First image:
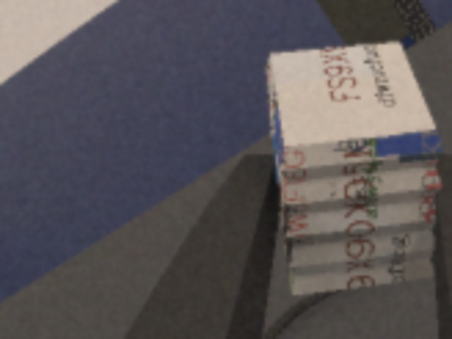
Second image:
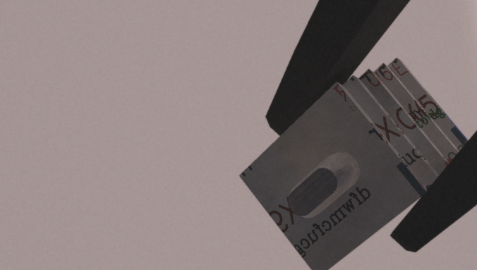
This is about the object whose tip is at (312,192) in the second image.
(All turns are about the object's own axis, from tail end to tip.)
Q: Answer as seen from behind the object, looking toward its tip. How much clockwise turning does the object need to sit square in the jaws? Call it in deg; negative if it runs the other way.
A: 11
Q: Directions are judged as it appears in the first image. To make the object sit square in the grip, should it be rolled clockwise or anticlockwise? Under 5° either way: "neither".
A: Clockwise
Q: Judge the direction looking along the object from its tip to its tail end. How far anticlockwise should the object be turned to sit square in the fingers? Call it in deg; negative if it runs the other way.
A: 11
